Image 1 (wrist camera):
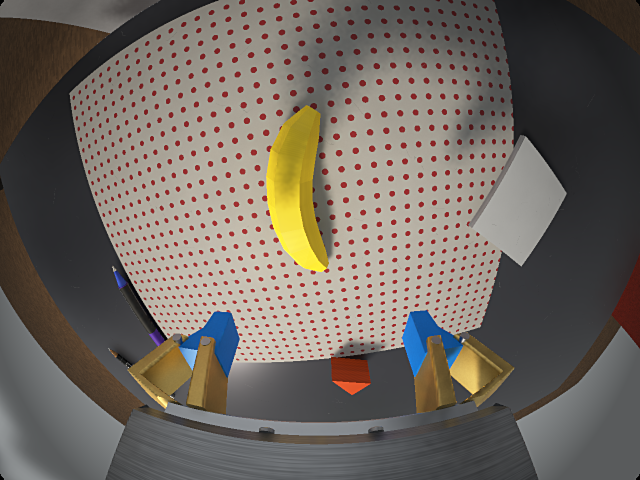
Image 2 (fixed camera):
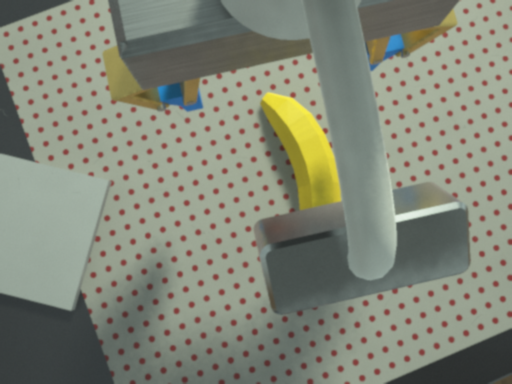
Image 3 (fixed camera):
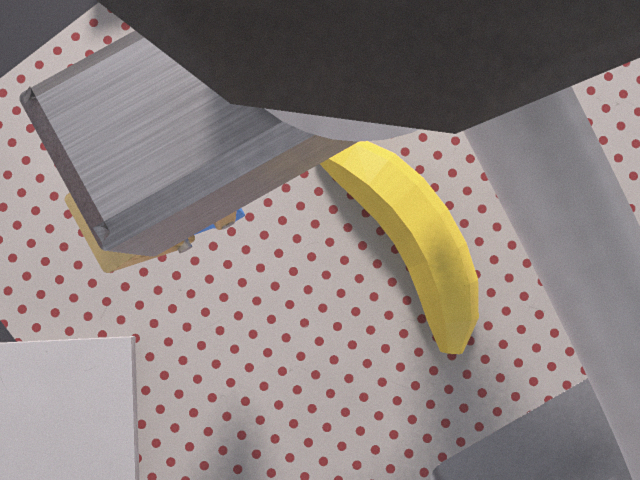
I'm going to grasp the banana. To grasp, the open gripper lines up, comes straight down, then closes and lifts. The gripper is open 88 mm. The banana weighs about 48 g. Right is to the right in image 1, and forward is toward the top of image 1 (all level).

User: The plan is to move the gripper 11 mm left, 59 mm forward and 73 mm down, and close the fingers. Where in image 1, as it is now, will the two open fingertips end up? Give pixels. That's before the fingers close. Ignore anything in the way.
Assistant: (237, 179) and (370, 177)

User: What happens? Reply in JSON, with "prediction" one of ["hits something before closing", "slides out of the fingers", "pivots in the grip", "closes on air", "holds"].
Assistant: {"prediction": "holds"}

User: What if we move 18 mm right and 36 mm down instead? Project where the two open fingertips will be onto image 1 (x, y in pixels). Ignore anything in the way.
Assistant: (278, 286) and (416, 283)

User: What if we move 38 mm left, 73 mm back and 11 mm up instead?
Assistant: (207, 398) and (329, 408)
